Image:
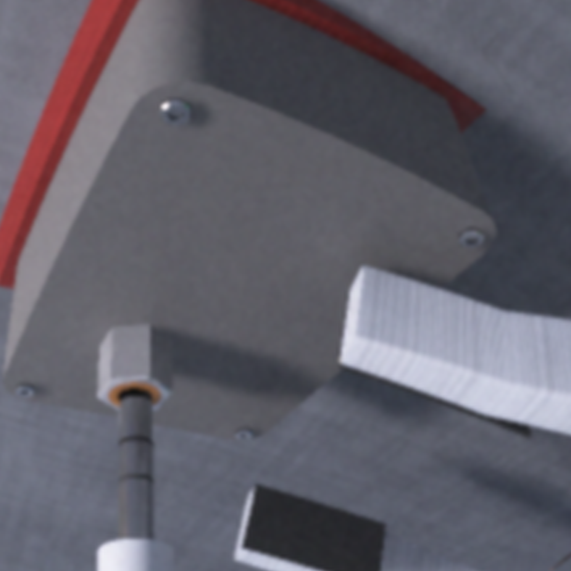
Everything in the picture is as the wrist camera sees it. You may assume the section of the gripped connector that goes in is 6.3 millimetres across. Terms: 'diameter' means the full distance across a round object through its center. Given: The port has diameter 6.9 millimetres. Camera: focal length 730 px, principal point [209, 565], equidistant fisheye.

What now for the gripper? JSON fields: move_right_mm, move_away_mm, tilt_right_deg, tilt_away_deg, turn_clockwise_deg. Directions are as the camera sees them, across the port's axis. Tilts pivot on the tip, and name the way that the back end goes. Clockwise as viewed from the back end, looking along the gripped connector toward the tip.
{"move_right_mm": -0.3, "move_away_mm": 0.0, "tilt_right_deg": 0, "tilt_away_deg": 0, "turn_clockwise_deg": 0}
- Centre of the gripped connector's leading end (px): [136, 401]
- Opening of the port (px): [134, 396]
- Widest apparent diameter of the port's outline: 36 px
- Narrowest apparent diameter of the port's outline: 19 px
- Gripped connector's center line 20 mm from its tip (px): [135, 498]
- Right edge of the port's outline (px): [152, 396]
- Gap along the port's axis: 1.1 mm
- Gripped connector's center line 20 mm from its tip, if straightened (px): [135, 498]
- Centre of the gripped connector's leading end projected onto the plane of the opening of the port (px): [136, 396]
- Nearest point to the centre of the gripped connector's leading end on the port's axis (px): [134, 401]
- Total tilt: 0°
